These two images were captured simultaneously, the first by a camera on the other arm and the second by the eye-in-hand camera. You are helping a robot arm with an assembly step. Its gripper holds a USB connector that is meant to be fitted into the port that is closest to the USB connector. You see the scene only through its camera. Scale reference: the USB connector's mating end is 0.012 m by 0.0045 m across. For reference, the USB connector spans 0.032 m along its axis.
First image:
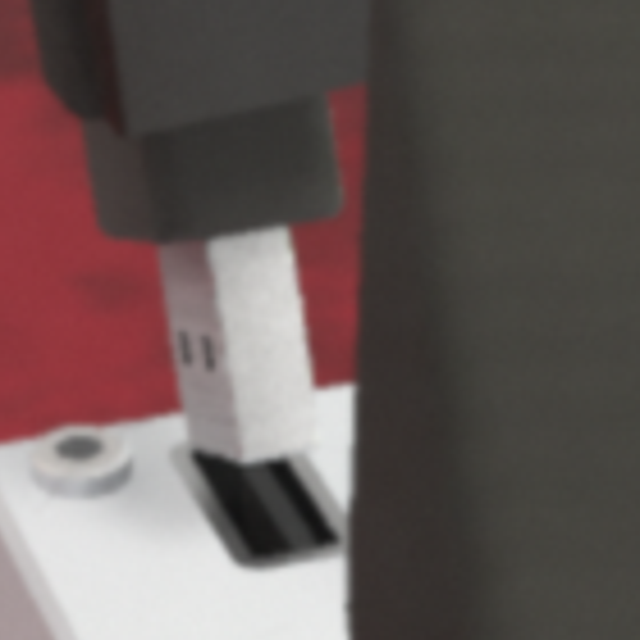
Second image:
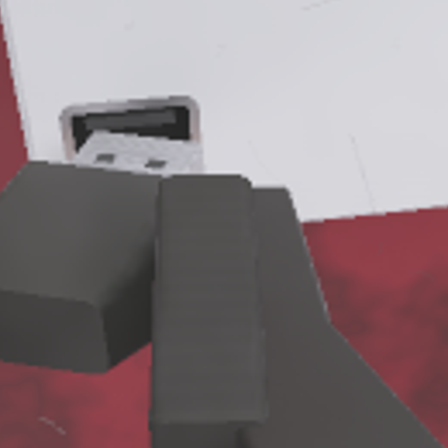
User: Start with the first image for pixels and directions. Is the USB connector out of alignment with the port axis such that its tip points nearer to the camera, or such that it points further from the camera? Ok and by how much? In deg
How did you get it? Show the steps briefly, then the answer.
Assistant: If it were straight, the USB connector would be seen about 60° from end-on
It's seen about 83° from end-on
Its tail end leans 83 - 60 = 23° further from the camera, so its tip points nearer to the camera
Final answer: Nearer, 23°
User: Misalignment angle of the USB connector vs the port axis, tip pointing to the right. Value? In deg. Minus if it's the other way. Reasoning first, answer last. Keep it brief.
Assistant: Tip at [253, 448]
10 mm back along its center line: [225, 264]
If it were straight, that would be at [248, 283]
The difference has a component of 23.0 px to the left
At about 18.96 px/mm, that's 23.0 / 18.96 = 1.2 mm
Its tail end leans asin(1.2 / 10) = 7° that way, so its tip points to the right
Final answer: 7
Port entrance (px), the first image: [263, 497]
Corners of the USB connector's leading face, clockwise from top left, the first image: [187, 447], [266, 433], [323, 449], [241, 464]
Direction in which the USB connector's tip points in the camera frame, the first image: [0.14, 0.97, 0.21]
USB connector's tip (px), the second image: [150, 155]
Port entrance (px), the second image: [132, 131]
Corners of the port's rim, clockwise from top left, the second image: [69, 114], [188, 104], [191, 147], [76, 158]
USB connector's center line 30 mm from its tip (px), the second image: [39, 320]
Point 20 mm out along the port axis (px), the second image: [151, 226]
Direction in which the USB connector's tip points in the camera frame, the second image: [0.19, -0.65, 0.74]
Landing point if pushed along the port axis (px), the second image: [146, 138]
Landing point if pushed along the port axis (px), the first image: [256, 513]
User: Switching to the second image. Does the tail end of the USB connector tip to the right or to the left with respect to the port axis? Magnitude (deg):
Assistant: Left, 24°
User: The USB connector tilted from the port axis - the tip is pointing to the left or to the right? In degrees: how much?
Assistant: Right, 24°
